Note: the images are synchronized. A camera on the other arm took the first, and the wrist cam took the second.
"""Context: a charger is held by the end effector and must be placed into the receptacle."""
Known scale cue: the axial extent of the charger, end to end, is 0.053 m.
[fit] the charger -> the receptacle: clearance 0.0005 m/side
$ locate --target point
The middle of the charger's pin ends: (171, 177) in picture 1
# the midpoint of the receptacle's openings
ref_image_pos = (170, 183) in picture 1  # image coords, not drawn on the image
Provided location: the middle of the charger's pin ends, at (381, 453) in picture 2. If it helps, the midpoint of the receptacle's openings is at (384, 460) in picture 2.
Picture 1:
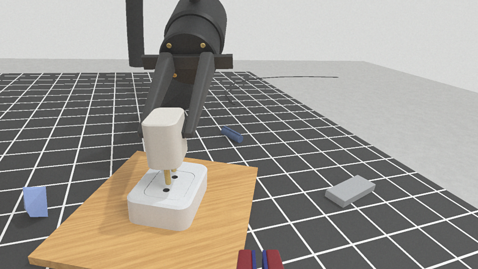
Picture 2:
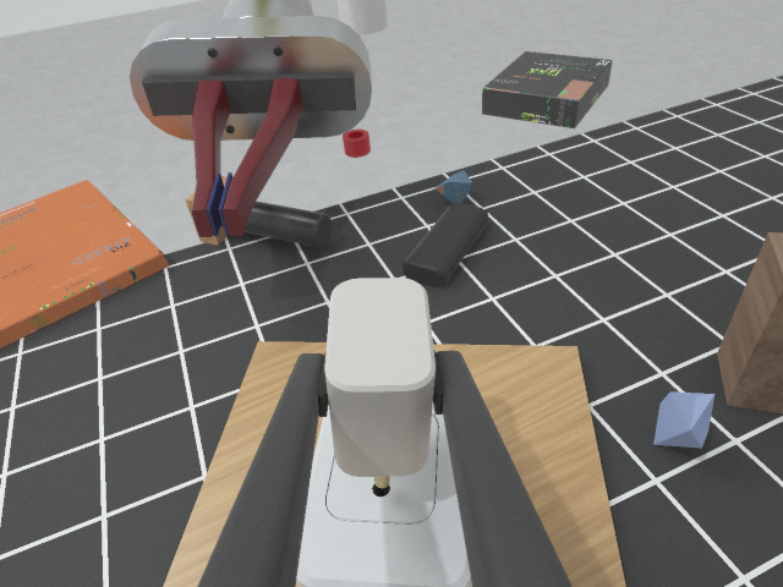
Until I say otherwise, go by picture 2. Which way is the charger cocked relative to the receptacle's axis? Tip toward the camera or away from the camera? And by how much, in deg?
Away, 1°

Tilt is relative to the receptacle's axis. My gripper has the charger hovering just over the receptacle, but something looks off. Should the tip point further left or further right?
Further right.

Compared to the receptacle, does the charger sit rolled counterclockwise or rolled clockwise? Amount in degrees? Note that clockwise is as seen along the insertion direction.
Counterclockwise, 7°

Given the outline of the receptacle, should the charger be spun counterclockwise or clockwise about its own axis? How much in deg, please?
Clockwise, 7°

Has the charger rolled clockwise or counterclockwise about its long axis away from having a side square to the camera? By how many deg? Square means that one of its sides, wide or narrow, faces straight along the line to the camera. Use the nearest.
0°
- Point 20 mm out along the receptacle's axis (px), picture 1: (170, 161)
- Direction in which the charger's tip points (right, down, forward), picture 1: [0.01, 0.92, 0.40]
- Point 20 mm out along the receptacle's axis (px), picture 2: (378, 419)
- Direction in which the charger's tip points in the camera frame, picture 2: [0.00, 0.75, 0.66]
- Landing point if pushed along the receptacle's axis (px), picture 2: (383, 462)
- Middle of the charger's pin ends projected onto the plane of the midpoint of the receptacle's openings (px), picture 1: (171, 182)
